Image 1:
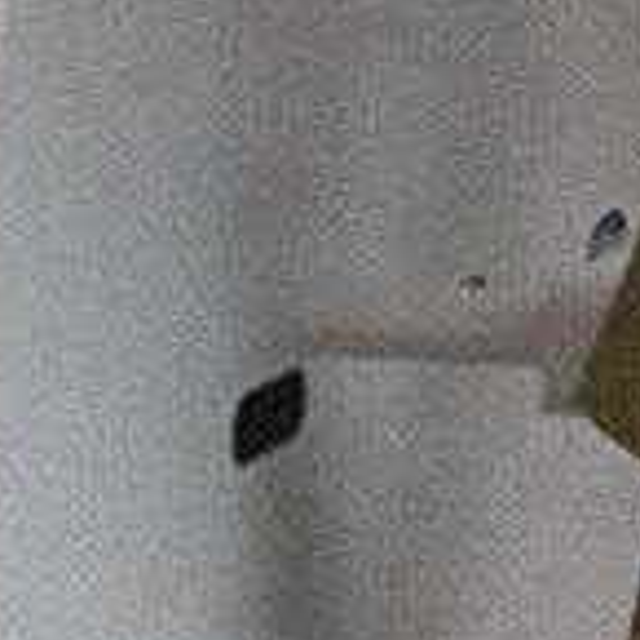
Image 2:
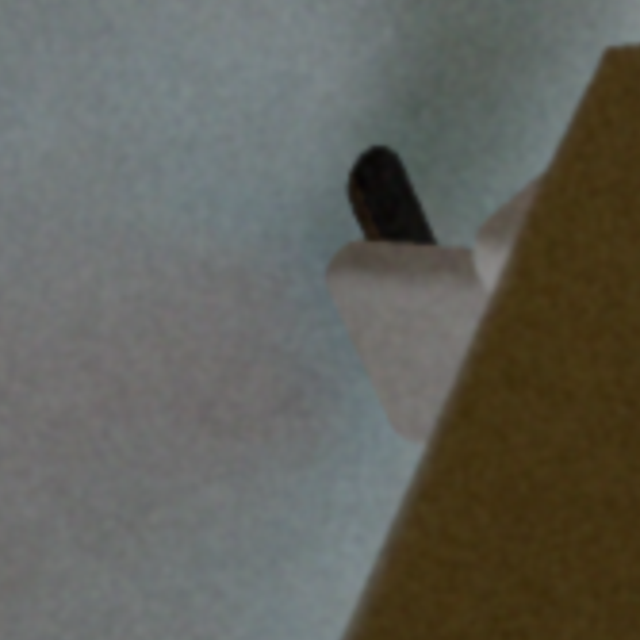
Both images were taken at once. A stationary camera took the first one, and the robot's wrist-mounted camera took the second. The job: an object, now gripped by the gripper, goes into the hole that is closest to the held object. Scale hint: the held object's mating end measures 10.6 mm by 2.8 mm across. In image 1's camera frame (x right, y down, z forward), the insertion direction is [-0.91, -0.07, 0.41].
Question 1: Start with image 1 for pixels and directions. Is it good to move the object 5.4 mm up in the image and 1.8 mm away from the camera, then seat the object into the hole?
Not yet. That move goes the wrong way. Tilt the object's tail end 4.0° down in the image, pivoting on its tip. Shift the object 5.4 mm down in the image and 1.8 mm away from the camera. Then slide it straight in.
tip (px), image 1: [324, 317]
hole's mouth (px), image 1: [269, 416]
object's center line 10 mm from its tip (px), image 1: [514, 327]
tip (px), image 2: [380, 341]
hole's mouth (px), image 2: [406, 252]
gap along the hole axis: 2.9 mm
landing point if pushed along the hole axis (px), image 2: [335, 337]
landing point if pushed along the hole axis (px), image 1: [270, 310]
